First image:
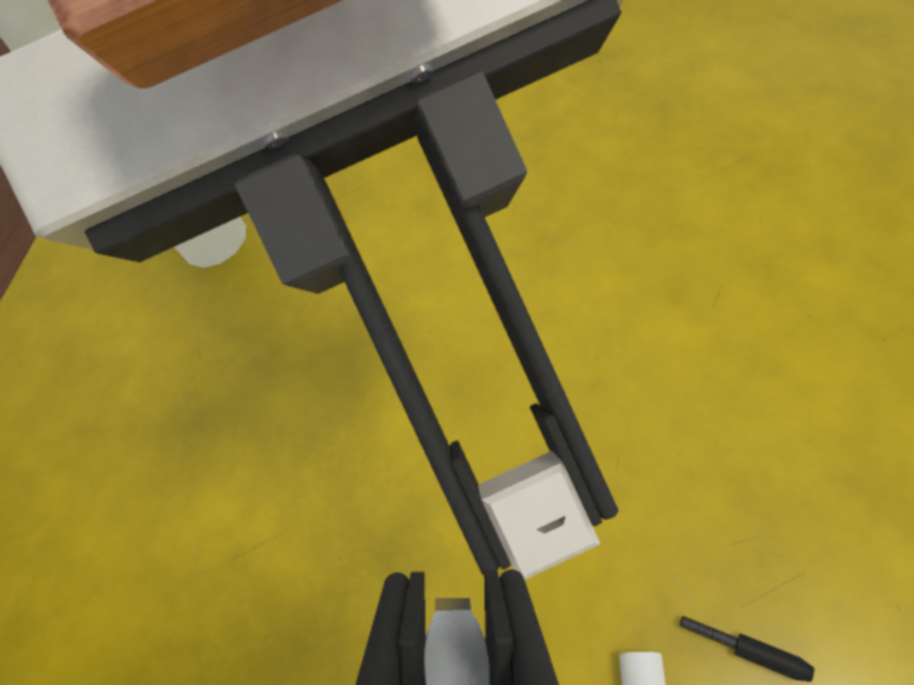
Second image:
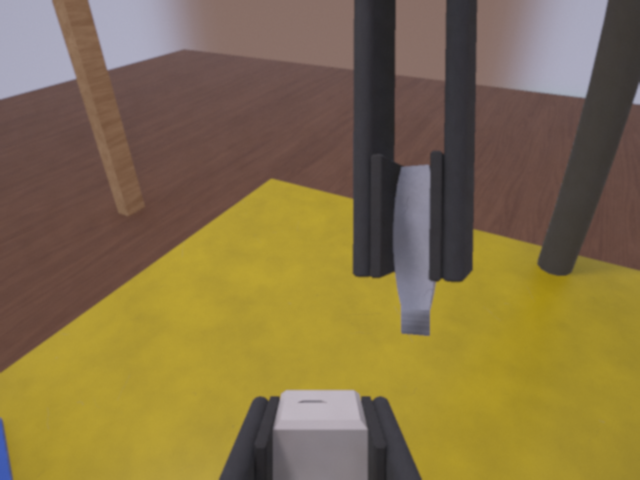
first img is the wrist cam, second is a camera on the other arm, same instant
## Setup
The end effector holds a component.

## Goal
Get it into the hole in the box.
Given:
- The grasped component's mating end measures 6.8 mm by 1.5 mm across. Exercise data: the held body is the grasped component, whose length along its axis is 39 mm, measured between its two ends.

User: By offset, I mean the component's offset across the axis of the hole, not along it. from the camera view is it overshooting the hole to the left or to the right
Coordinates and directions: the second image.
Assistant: to the right
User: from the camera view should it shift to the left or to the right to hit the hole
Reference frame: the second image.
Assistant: to the left
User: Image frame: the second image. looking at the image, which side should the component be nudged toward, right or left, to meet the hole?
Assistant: left
